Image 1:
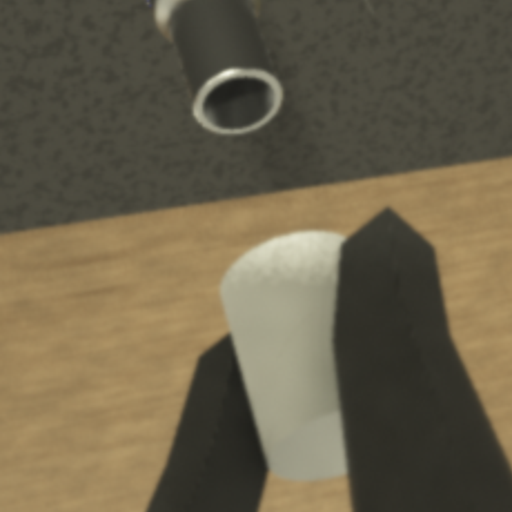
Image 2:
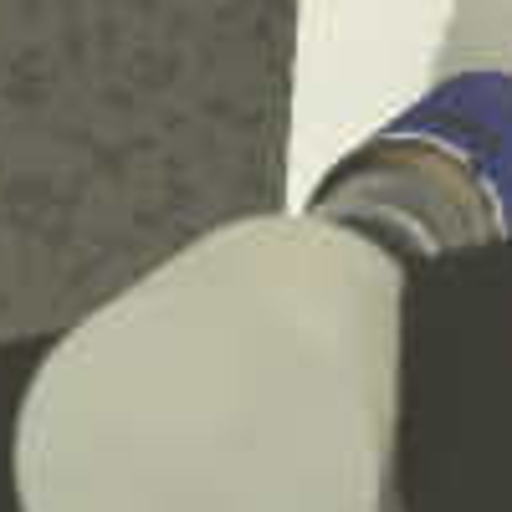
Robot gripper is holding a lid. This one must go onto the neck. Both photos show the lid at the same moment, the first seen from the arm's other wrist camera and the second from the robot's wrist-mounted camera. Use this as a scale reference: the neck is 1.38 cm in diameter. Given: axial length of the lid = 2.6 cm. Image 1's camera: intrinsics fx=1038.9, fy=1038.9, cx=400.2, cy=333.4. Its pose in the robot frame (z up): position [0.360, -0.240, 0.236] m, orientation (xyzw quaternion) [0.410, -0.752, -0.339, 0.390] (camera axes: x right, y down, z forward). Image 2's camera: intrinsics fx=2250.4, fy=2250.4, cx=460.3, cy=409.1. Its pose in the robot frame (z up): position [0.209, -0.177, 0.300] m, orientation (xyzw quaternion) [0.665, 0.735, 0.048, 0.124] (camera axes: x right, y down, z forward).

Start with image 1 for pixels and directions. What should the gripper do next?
Move the lid 0.7 mm to the near side. Then guide it straight on.
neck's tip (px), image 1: [239, 103]
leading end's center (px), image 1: [291, 276]
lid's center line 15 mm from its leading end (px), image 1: [321, 367]
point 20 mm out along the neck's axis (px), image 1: [272, 204]
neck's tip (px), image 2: [357, 285]
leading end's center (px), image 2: [288, 366]
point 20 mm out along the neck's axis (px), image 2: [312, 336]
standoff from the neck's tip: 32.1 mm
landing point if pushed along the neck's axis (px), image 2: [366, 279]
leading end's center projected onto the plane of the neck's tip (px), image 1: [237, 107]
